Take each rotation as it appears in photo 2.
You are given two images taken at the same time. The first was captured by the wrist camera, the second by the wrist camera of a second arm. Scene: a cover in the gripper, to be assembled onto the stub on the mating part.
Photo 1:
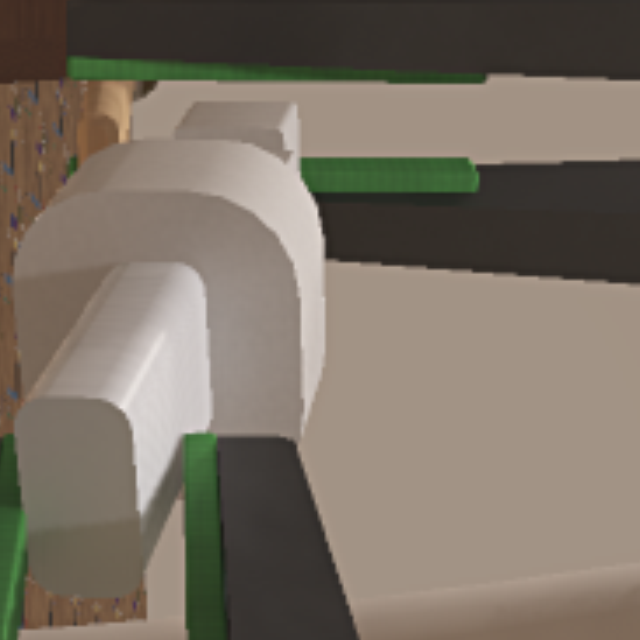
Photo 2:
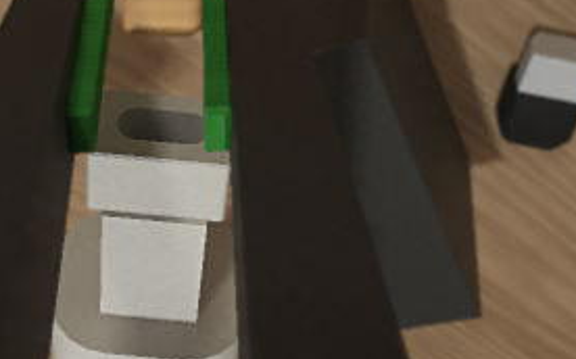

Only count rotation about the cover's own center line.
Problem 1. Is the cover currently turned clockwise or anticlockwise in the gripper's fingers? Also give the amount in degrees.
Clockwise, 3°
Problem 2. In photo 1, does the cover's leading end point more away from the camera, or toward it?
Away
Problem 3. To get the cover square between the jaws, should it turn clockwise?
No
